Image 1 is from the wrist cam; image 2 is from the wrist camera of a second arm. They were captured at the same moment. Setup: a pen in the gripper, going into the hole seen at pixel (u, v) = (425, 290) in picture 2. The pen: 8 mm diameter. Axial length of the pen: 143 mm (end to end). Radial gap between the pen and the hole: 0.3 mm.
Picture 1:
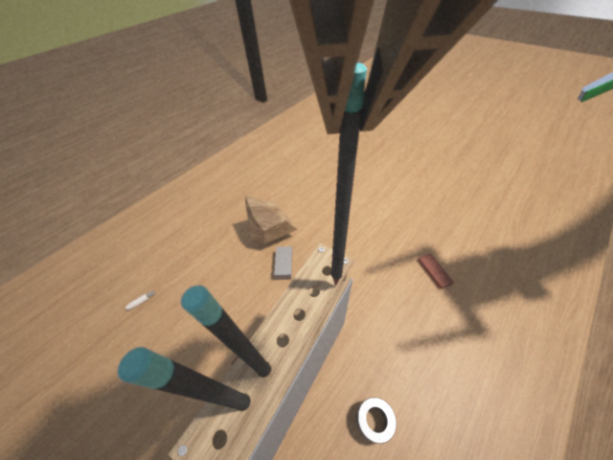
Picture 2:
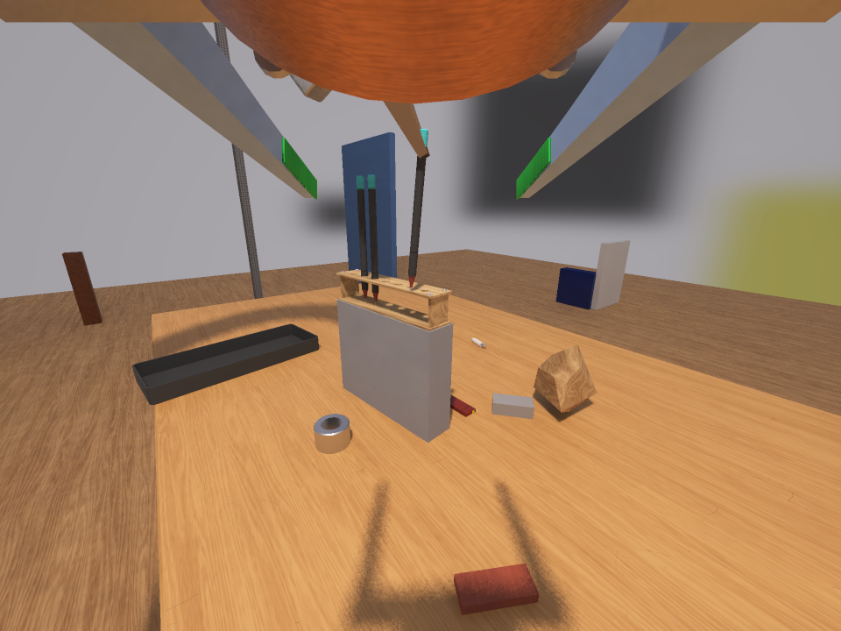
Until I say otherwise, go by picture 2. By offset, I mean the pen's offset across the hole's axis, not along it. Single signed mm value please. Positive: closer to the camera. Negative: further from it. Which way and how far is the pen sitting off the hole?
2

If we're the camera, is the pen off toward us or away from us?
toward us

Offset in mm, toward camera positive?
2 mm

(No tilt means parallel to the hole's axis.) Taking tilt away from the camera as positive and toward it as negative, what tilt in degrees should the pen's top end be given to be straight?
+2°

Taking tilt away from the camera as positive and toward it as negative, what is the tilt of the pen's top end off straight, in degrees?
-2°

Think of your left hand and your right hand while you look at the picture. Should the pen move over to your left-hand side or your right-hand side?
It should move over to the right-hand side.

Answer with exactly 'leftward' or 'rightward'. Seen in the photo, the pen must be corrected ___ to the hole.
rightward

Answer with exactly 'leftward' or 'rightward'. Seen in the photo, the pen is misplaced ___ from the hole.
leftward

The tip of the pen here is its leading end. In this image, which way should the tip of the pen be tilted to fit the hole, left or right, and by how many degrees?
Right, 5 degrees

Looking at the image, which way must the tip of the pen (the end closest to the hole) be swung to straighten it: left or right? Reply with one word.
right

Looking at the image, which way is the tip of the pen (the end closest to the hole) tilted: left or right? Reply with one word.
left
